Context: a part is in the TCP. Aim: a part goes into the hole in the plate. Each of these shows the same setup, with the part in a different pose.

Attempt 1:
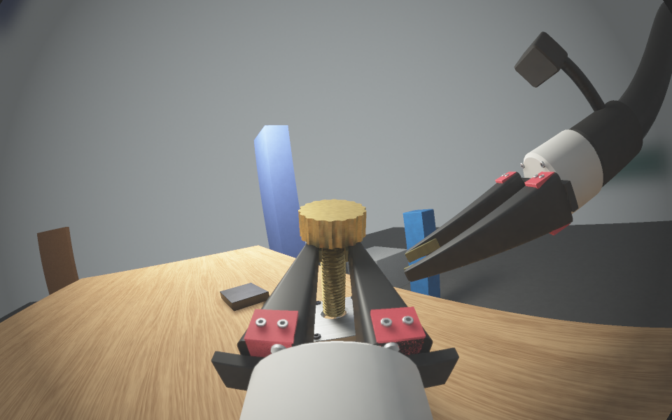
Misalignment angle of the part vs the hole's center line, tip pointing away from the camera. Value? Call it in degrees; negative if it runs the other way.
18
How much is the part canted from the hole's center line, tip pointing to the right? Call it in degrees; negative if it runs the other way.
-6
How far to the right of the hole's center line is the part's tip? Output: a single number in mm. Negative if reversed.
-0.3
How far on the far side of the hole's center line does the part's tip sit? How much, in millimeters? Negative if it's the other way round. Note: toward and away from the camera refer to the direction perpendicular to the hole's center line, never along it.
-2.8
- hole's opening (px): [334, 312]

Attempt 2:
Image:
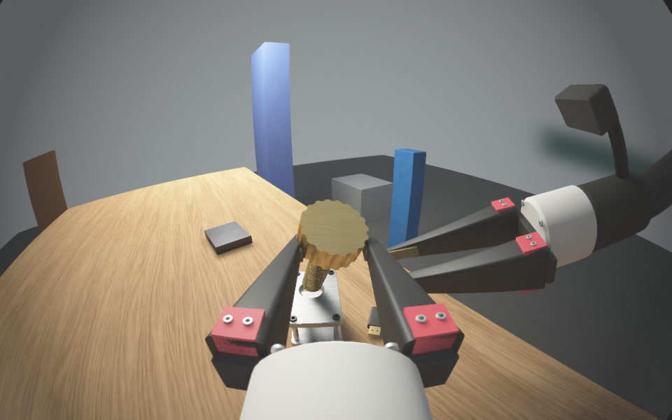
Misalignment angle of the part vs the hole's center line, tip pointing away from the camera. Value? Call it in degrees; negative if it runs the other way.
28
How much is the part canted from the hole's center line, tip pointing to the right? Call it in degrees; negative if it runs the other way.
-11
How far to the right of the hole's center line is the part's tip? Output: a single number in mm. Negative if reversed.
0.9
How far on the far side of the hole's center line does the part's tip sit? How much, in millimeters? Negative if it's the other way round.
3.3
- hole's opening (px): [311, 289]

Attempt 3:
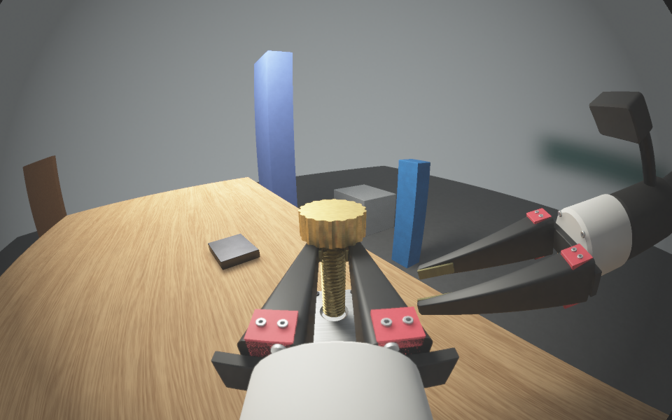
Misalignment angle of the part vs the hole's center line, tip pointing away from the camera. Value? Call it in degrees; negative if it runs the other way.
0
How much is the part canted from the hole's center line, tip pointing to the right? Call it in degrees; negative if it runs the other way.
0
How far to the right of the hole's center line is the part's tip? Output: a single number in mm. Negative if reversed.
0.0
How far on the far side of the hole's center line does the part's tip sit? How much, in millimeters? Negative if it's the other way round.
0.0
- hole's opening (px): [334, 311]

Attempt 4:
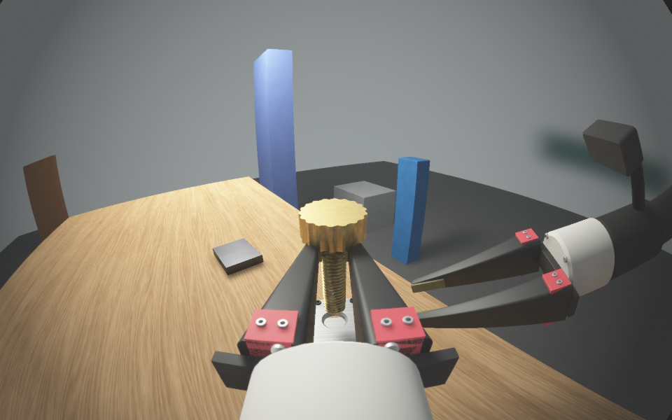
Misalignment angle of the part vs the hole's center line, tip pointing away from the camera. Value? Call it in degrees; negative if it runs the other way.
3
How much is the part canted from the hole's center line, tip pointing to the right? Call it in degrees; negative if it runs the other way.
0
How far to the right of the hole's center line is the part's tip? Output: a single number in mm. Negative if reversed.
0.2
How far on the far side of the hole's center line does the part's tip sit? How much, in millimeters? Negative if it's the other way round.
-4.4
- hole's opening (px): [334, 319]

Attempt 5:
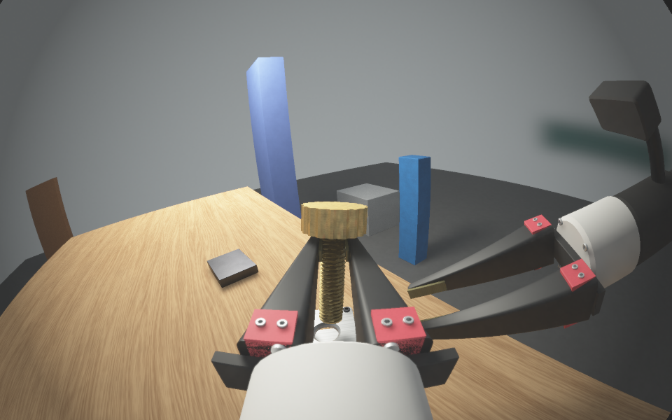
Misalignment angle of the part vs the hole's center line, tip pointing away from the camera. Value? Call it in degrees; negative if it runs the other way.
-10
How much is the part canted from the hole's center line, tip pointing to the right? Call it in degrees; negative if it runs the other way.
-8
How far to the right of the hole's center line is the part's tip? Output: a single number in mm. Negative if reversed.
5.7
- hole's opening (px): [326, 331]
